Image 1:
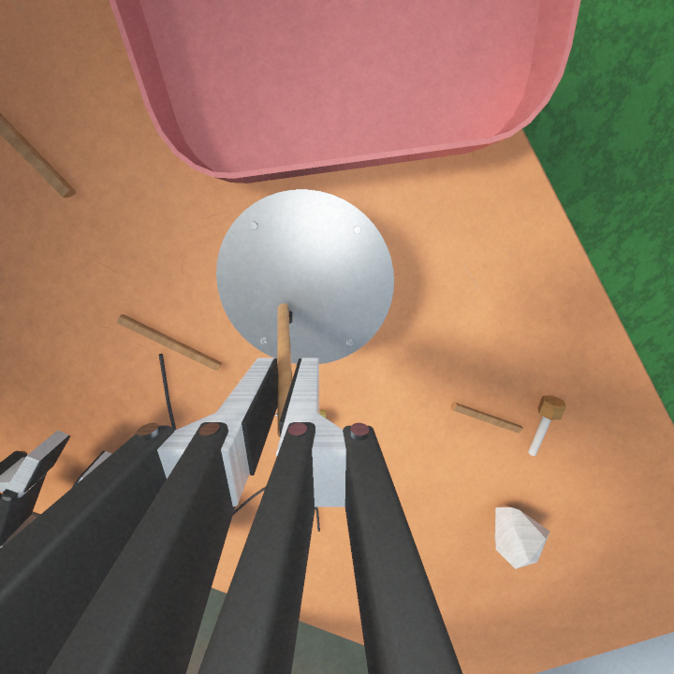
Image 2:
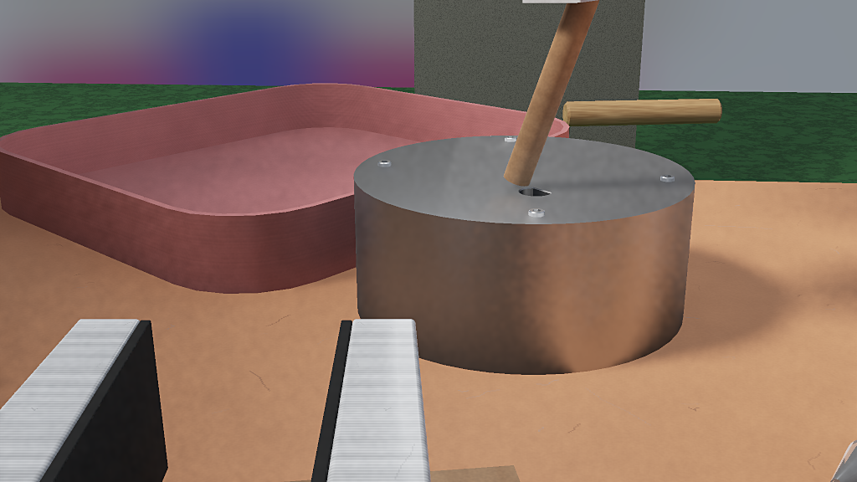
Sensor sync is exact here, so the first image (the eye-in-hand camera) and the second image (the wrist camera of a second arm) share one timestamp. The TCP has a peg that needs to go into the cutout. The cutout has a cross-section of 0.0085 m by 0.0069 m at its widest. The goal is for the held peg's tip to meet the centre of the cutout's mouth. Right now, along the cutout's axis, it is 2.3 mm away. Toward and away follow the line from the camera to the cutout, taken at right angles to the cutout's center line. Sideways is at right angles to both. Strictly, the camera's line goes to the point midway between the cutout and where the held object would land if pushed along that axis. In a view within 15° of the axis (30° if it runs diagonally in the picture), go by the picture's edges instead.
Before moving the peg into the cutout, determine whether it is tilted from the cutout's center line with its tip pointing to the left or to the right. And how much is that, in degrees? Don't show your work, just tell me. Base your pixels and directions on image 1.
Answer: left, 14.3 degrees
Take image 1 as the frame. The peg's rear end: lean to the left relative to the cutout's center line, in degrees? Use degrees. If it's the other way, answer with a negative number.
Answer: -14.3
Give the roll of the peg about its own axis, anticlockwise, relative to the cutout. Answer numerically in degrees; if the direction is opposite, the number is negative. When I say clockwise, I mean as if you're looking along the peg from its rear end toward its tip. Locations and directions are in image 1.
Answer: 2.2
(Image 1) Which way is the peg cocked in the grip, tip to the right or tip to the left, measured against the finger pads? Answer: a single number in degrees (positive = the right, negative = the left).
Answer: -9.5
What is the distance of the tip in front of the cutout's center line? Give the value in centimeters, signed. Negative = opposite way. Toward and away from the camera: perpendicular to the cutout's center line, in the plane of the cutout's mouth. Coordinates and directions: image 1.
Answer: 0.52
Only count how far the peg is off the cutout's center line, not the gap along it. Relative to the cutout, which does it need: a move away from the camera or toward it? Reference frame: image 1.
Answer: away
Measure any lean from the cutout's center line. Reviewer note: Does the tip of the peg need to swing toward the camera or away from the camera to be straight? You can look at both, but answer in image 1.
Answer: The tip needs to swing 12.2° away from the camera.
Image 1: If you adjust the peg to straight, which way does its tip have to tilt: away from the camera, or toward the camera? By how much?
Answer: Away from the camera, 12.2 degrees
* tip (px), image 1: [284, 308]
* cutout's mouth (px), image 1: [287, 317]
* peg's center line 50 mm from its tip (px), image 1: [286, 376]
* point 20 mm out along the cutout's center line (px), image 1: [282, 331]
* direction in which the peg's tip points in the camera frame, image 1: [-0.17, -0.67, 0.73]
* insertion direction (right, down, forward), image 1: [-0.03, -0.43, 0.90]
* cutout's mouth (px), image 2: [534, 191]
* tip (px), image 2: [516, 179]
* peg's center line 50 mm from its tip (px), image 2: [581, 7]
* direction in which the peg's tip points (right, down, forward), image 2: [-0.29, 0.85, 0.43]
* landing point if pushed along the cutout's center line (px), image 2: [516, 187]
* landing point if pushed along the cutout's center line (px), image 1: [285, 307]
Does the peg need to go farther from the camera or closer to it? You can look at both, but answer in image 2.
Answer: Closer to the camera, by 3.5 mm.
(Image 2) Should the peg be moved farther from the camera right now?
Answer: No
